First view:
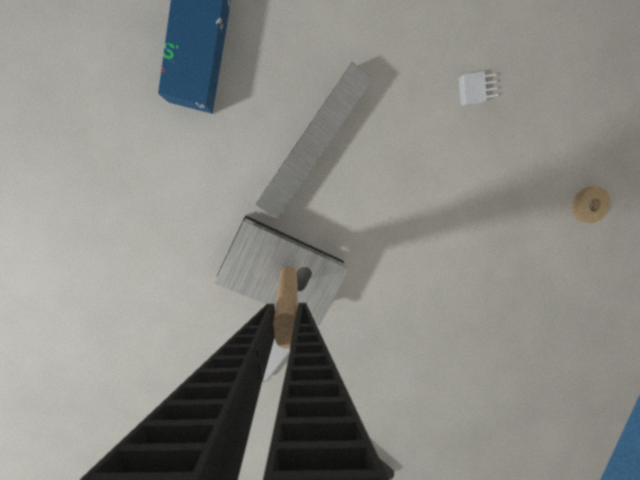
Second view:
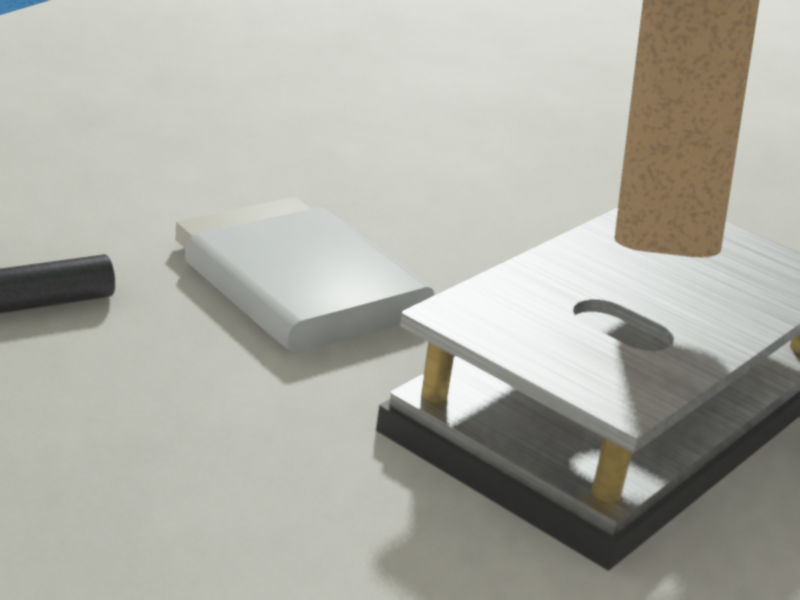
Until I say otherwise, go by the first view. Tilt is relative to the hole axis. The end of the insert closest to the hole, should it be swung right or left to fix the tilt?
It should be swung left.
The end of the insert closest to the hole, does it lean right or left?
It leans right.
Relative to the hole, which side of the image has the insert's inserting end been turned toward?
Right
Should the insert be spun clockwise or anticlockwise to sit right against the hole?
clockwise
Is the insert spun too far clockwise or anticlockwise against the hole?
anticlockwise
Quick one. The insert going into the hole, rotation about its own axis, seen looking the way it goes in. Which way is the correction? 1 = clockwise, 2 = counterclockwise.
1
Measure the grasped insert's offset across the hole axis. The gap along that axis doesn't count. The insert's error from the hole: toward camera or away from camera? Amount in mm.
Toward camera, 6.6 mm.
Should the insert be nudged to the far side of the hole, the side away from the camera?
Yes
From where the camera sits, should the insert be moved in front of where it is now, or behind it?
behind
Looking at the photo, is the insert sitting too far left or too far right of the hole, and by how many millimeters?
Too far left, 8.6 mm
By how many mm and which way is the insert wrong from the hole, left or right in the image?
8.6 mm left
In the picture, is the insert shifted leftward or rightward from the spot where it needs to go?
It's shifted leftward.
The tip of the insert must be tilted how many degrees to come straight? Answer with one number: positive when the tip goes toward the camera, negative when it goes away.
-4°
